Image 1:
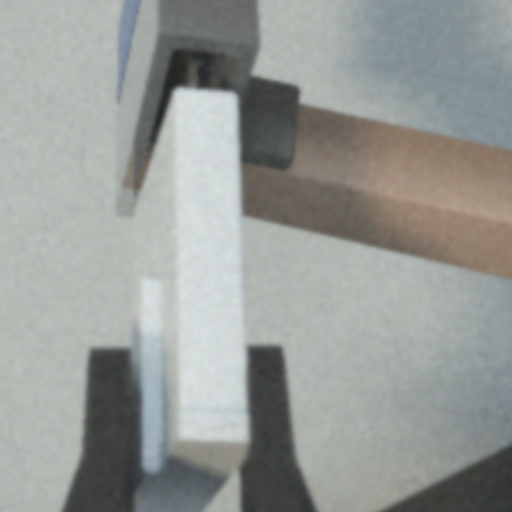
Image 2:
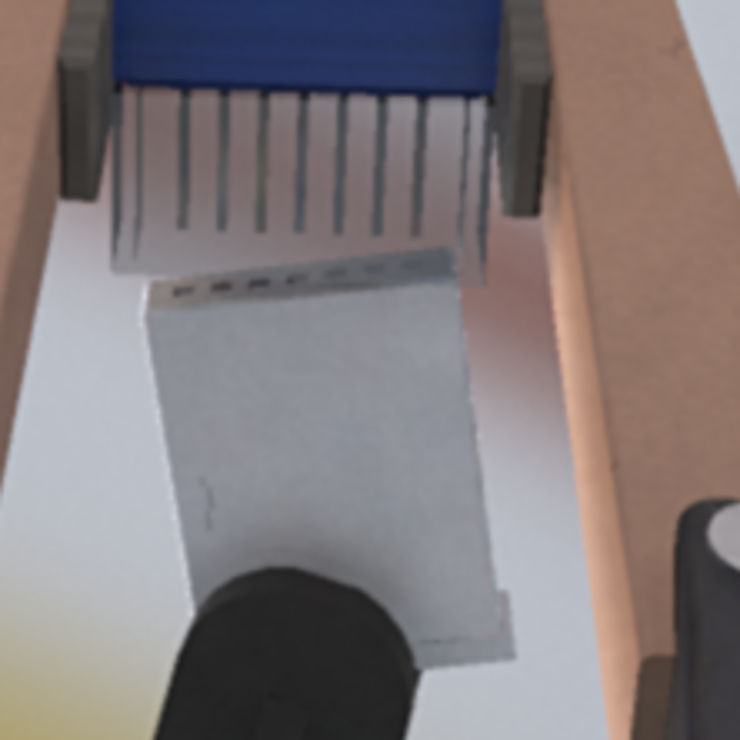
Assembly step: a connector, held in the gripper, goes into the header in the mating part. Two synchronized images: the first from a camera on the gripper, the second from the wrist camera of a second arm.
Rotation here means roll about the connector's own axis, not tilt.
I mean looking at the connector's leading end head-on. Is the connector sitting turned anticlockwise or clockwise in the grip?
anticlockwise

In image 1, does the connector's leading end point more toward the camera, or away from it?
away

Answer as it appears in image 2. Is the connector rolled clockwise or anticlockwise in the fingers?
anticlockwise
